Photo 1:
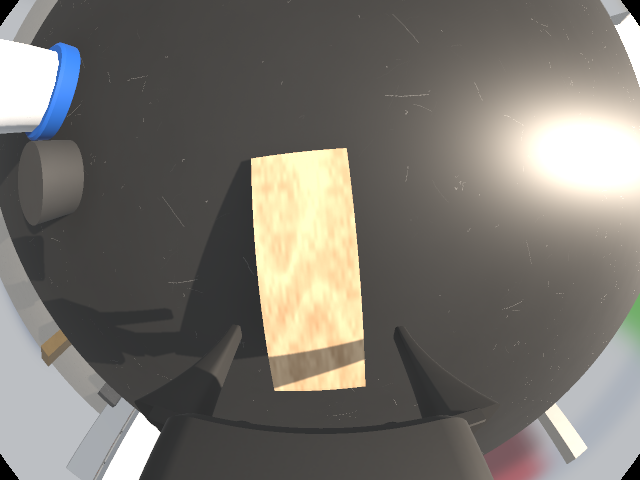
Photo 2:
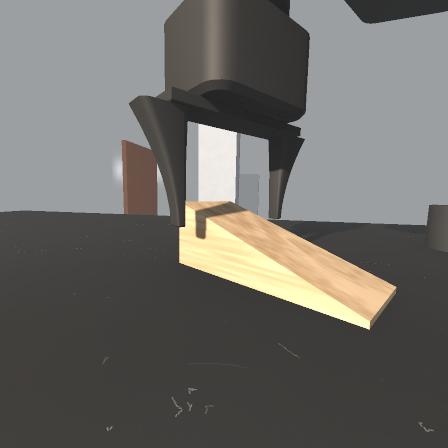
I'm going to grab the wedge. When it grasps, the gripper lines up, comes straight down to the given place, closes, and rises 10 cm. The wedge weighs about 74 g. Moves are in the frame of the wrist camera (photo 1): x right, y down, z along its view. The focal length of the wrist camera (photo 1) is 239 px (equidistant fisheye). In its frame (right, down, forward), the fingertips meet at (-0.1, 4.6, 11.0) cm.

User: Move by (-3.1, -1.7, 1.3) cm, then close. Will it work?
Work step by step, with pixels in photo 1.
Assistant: Open fingertips: (196, 289) and (331, 295)
Their height above the table: 1.2 cm
Way in: a finger hits the wedge at (339, 319).
Answer: No

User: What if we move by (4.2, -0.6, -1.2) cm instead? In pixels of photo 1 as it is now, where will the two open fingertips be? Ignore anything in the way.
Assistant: (324, 333) and (476, 321)

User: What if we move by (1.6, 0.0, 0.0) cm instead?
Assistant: (271, 333) and (422, 329)
